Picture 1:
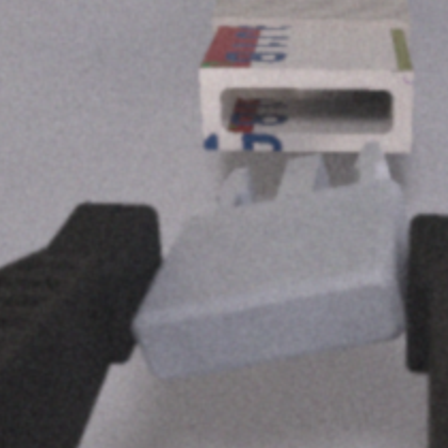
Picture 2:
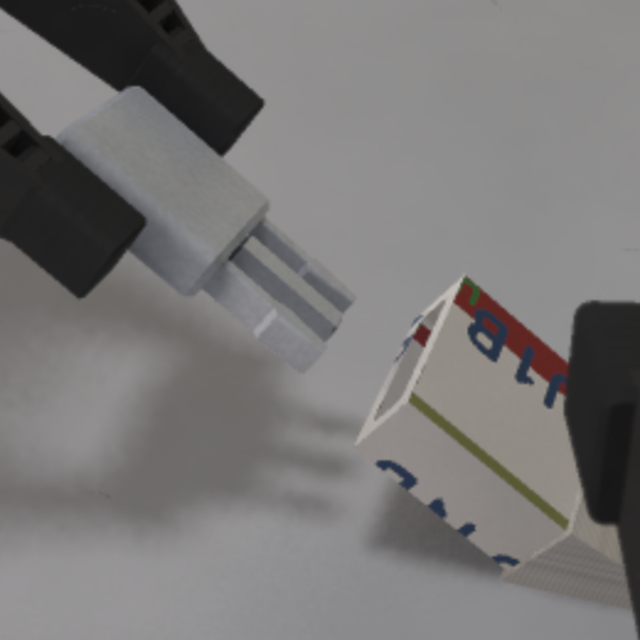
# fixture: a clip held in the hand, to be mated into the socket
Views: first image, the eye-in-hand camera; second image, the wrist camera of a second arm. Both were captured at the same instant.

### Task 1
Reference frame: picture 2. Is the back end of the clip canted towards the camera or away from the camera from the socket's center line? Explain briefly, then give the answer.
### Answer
If it were straight, the clip would be seen about 81° from end-on
It's seen about 85° from end-on
Its back end leans 85 - 81 = 4° away from the camera, so its leading end points towards the camera
Answer: Away
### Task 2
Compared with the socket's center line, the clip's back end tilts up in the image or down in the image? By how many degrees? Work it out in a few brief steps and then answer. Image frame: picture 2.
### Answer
Leading end at (331, 334)
30 mm back along its center line: (147, 176)
If it were straight, that would be at (143, 180)
The difference has a component of 5.6 px up in the image
At about 8.14 px/mm, that's 5.6 / 8.14 = 0.7 mm
Its back end leans asin(0.7 / 30) = 1° that way, so its leading end points down in the image
Answer: Up, 1°
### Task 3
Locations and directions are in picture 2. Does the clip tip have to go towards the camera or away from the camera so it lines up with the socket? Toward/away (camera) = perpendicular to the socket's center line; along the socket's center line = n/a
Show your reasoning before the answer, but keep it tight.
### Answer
Picture 2: leading end at (331, 334), socket at (411, 357)
Picture 1: leading end at (309, 171), socket at (307, 111)
Let g be the gap along the axis, d the offset away from picture 2's camera, and s the offset downward in picture 2
s ≈ 4.2 mm
In picture 2 it looks 9.7 mm out along the axis: 0.98 g + 0.21 d = 9.7
In picture 1 it looks 1.0 mm across the axis (right is positive): -0.71 d + 0.71 s = 1.0
Solving: g = 9.3 mm, d = 2.8 mm
Answer: Towards
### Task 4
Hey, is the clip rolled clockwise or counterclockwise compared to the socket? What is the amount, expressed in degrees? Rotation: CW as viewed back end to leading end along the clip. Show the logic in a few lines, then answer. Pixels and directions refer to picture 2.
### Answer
Across its leading end, its midline runs from (319, 346) to (342, 322)
Matched to the socket, that would run from (321, 344) to (340, 324)
So it's rolled about 14° counterclockwise
Answer: Counterclockwise, 14°
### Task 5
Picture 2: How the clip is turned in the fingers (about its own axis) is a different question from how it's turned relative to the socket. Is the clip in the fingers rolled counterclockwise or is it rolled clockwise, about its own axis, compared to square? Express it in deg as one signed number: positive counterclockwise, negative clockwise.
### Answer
14
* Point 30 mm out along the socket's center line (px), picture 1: (299, 194)
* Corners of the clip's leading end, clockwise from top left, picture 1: (232, 169), (379, 139), (387, 174), (242, 202)
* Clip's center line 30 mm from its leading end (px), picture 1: (280, 282)
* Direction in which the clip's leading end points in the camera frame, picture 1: [0.01, -0.48, 0.88]
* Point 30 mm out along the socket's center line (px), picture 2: (225, 203)
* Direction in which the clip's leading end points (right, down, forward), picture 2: [0.75, 0.64, 0.14]
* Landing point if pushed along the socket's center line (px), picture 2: (386, 380)
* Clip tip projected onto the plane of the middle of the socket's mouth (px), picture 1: (311, 147)
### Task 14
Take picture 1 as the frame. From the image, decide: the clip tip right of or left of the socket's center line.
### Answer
Right
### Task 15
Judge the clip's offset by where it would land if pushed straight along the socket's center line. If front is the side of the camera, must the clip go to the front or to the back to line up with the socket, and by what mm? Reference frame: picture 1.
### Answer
To the front, 4.9 mm.
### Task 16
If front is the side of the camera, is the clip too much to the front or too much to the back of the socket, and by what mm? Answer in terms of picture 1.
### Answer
Too much to the back, 4.9 mm.
